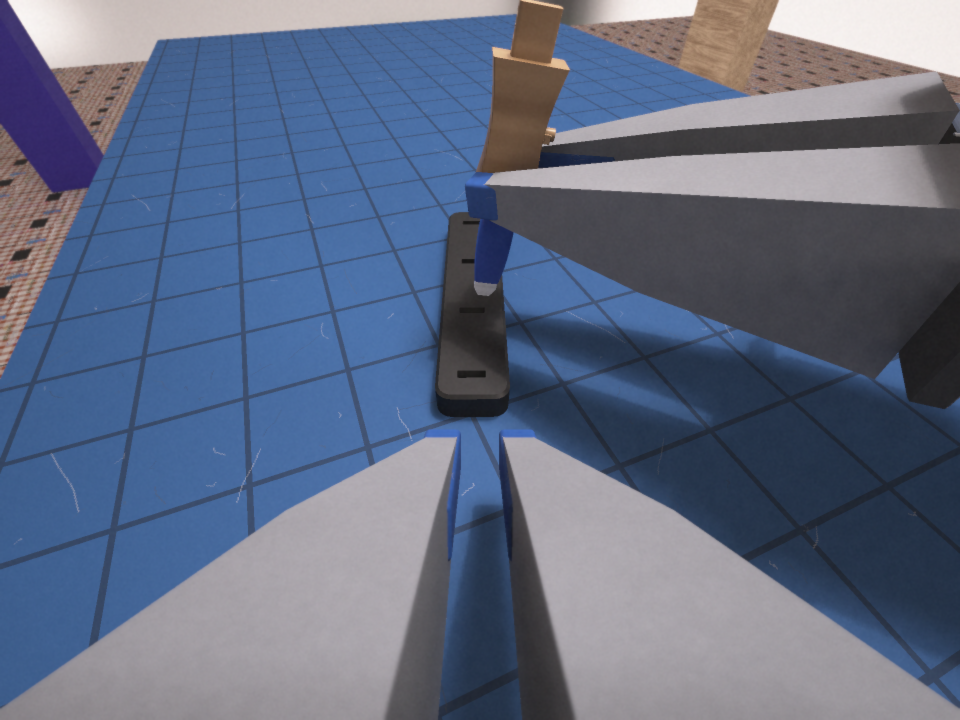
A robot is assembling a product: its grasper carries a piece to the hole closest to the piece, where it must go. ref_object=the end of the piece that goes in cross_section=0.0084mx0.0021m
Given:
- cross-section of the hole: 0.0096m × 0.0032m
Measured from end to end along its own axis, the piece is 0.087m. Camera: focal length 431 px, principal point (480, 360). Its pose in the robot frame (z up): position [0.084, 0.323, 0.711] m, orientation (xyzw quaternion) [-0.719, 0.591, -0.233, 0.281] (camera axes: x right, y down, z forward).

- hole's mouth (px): (472, 310)
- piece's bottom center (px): (483, 294)
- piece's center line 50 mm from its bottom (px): (509, 162)
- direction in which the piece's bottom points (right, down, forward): [-0.15, 0.68, 0.72]
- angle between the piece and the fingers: 76.5°
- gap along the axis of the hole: 0.3 cm
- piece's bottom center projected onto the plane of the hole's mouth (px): (483, 301)

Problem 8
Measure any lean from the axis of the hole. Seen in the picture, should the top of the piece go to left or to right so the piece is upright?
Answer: left

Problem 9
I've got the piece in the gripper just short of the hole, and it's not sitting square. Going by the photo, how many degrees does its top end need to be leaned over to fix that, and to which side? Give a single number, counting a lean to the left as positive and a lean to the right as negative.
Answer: 8.5°

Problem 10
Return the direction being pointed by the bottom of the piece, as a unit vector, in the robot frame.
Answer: [-0.04, 0.14, -0.99]

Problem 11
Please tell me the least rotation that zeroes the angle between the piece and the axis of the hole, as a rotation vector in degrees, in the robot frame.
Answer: [-8, -2, 0]

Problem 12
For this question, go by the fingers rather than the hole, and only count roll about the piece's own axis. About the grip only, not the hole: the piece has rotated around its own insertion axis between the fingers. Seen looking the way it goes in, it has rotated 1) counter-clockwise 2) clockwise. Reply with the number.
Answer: 1

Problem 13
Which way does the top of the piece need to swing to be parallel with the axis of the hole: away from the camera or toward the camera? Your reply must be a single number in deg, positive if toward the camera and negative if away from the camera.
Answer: 0.4

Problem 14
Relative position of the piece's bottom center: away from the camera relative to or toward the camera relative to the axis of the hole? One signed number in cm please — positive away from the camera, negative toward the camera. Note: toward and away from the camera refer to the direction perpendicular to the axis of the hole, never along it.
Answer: 0.5

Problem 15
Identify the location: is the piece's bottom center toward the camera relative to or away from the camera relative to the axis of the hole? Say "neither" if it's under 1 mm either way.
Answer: away

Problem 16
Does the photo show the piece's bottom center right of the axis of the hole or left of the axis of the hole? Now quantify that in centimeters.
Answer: right, 0.4 cm

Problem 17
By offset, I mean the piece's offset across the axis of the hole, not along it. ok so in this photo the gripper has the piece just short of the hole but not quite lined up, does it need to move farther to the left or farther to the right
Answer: farther to the left

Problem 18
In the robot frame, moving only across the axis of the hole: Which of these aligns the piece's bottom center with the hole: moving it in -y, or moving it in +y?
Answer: +y

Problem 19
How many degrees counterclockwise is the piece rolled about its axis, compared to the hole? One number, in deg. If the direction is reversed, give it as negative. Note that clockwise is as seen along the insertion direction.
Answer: 0.5
